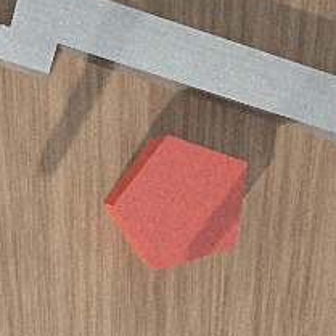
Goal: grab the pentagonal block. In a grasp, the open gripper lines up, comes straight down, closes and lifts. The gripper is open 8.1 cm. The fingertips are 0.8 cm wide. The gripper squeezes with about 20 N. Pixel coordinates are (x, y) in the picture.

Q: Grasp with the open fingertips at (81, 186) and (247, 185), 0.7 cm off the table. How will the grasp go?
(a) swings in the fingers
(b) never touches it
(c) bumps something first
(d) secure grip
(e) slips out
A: d
